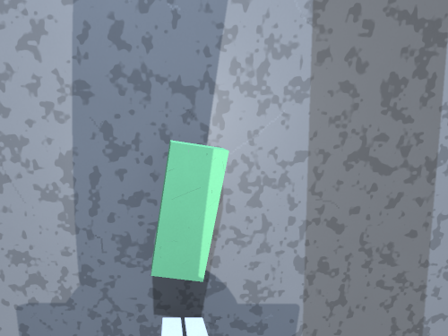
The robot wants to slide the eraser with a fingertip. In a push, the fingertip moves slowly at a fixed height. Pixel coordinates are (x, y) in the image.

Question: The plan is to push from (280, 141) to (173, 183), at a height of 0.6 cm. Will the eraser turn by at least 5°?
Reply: Yes.
